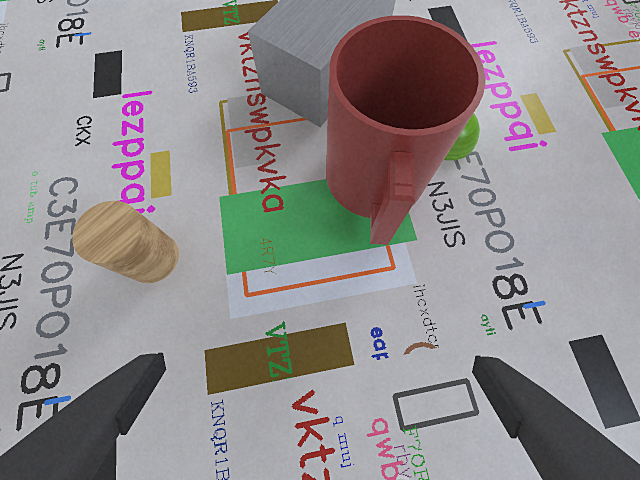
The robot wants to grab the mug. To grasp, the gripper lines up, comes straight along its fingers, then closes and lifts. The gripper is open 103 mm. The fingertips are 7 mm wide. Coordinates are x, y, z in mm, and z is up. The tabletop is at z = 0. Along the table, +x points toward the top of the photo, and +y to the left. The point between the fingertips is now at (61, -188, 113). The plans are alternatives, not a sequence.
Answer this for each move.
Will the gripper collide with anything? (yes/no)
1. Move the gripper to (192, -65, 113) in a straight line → no
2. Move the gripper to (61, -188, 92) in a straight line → no
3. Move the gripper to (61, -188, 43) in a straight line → no
